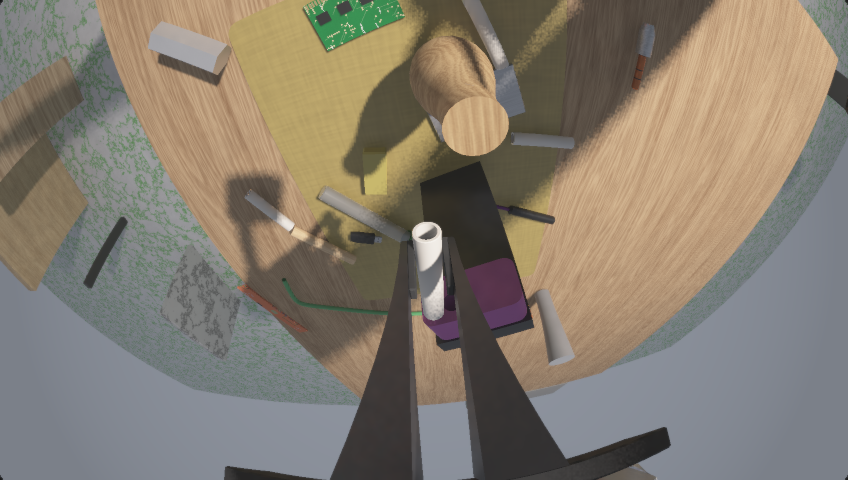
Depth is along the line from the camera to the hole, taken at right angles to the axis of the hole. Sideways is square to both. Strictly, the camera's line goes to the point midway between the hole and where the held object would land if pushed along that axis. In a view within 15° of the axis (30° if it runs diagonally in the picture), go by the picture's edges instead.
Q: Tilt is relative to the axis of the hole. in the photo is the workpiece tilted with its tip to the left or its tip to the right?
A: left
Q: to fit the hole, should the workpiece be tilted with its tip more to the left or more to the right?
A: right
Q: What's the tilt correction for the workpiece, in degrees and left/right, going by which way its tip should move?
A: 17.5° right
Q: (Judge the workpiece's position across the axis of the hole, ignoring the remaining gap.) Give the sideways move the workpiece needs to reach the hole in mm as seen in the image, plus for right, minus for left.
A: +9.7 mm
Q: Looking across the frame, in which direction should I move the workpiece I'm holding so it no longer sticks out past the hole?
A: To the right.
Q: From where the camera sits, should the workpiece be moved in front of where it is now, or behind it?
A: behind
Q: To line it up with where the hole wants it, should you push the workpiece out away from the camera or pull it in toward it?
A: Push out
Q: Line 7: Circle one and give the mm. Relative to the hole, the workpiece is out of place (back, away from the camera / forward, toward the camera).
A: Forward, toward the camera, 1.2 mm
